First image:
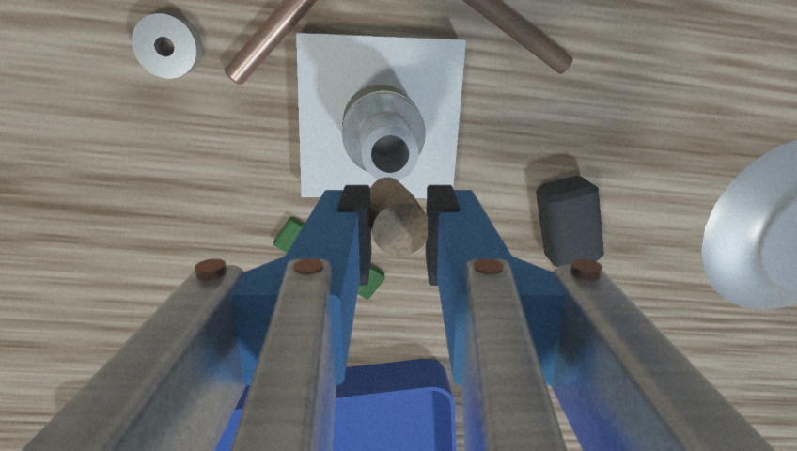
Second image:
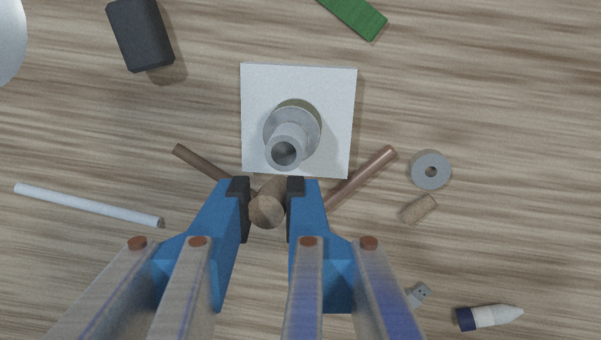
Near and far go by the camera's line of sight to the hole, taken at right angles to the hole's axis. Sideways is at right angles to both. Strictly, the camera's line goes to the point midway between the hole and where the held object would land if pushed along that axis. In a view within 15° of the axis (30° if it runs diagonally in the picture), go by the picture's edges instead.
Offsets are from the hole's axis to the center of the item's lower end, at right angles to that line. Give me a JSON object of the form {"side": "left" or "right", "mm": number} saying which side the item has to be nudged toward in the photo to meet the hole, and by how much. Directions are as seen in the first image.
{"side": "right", "mm": 4.3}
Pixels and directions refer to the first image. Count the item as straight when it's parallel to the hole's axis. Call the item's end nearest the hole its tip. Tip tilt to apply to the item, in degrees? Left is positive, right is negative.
-3.9°
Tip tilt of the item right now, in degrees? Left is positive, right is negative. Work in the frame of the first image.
+3.9°
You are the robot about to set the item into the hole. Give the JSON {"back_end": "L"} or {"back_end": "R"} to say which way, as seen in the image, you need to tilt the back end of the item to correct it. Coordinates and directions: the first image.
{"back_end": "L"}
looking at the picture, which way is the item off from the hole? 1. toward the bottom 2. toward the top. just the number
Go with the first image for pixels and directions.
1
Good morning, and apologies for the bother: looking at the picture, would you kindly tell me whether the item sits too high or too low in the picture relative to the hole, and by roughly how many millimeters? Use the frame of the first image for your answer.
Too low, by 0.6 mm
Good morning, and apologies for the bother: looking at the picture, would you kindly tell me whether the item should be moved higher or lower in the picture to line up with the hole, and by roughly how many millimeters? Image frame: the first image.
Higher, by 0.6 mm
